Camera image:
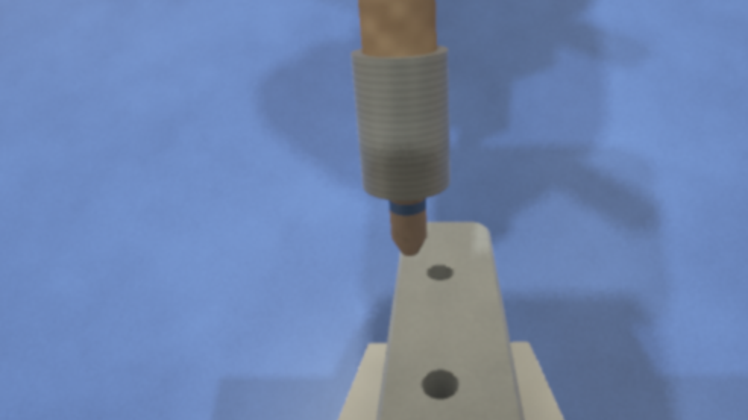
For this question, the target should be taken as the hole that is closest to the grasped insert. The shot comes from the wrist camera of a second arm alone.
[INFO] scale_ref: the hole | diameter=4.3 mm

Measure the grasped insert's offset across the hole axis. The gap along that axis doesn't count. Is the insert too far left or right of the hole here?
left

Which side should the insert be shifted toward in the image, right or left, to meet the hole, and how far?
Right, 3 mm

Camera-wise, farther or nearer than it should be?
Farther

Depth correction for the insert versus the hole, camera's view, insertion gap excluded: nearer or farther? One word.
nearer

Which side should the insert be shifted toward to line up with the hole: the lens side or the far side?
the lens side
